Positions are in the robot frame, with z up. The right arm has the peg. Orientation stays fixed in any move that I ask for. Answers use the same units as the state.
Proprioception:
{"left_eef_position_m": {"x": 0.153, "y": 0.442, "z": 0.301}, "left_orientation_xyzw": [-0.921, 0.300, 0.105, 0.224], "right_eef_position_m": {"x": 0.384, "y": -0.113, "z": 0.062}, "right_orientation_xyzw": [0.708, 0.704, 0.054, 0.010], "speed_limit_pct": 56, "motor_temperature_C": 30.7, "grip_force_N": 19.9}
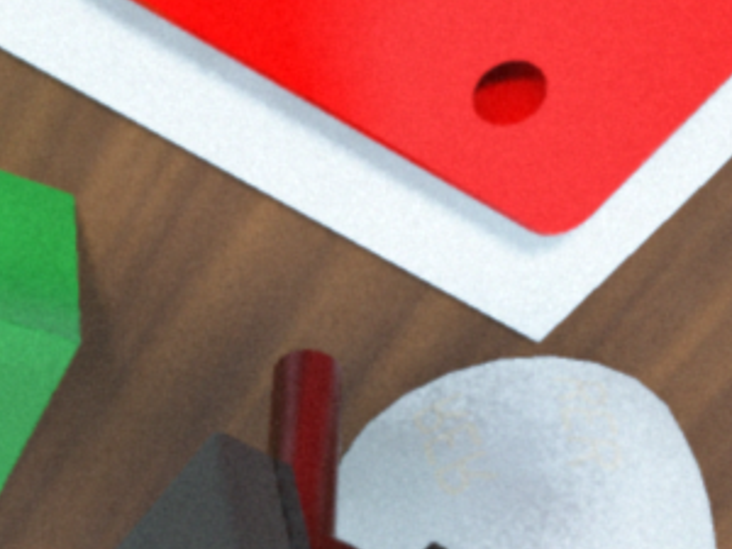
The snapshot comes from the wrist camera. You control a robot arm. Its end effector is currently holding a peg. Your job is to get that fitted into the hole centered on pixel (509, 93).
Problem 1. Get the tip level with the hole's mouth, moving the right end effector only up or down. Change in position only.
{"x": 0.000, "y": 0.000, "z": -0.014}
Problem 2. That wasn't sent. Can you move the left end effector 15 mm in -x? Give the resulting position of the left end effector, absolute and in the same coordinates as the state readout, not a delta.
{"x": 0.138, "y": 0.442, "z": 0.301}
